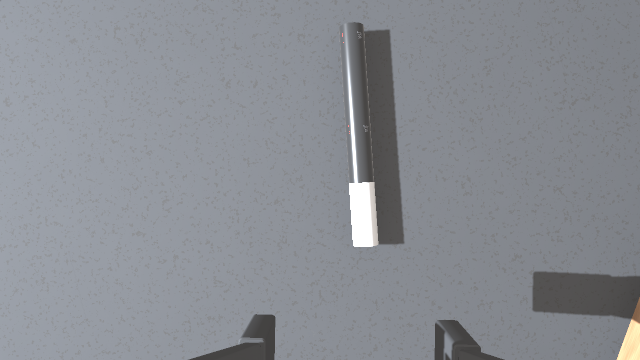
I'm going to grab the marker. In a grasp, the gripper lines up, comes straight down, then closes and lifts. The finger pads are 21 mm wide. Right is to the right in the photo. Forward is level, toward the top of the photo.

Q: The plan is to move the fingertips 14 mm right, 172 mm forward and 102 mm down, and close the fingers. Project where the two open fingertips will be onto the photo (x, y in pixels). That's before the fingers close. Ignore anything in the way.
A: [319, 16] and [416, 17]

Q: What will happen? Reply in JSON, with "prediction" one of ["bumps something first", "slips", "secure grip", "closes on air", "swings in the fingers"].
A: {"prediction": "secure grip"}
